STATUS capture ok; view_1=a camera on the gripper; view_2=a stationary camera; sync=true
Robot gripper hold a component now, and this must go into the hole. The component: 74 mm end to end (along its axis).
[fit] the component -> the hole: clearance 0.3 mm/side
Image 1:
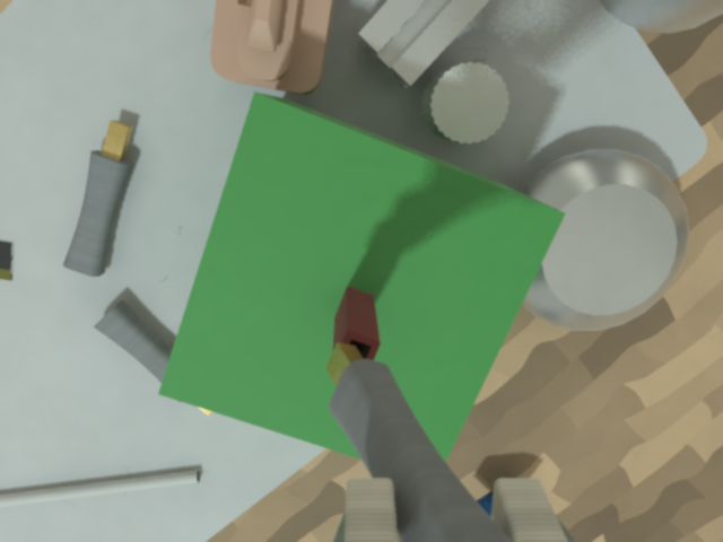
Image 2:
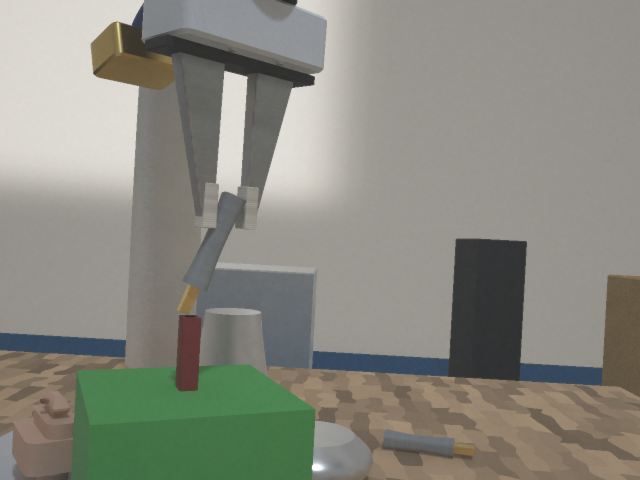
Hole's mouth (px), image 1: (355, 356)
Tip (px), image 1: (339, 356)
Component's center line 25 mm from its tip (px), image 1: (371, 409)
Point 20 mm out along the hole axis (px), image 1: (356, 389)
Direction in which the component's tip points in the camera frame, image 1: [-0.34, -0.39, 0.85]
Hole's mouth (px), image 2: (190, 316)
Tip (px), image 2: (182, 312)
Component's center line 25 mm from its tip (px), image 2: (200, 272)
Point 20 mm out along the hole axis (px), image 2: (192, 282)
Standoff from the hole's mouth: 2.4 mm
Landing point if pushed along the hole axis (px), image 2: (182, 316)
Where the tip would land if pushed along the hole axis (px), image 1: (340, 352)
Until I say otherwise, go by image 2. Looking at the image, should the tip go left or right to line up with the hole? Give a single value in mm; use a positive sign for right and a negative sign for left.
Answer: 4.5
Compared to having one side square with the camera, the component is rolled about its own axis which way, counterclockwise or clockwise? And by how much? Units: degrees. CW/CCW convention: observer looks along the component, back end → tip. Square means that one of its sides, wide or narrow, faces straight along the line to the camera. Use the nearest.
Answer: Can't tell exactly from this view: probably between 1° clockwise and 31° counterclockwise. I'd look again from closer, or from another side.
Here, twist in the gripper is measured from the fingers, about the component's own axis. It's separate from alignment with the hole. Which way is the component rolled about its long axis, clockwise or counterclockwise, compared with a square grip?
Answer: Clockwise
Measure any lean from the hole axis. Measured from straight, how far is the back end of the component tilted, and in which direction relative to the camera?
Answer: 3°, away from the camera
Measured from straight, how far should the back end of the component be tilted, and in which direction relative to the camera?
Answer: 3°, toward the camera
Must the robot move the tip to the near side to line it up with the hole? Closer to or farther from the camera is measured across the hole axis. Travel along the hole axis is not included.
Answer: No
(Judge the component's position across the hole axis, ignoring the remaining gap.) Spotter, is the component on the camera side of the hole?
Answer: Yes
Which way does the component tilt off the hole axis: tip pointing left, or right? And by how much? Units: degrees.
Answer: 21° left
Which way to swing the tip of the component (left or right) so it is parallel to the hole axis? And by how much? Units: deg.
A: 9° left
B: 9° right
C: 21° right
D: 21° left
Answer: C
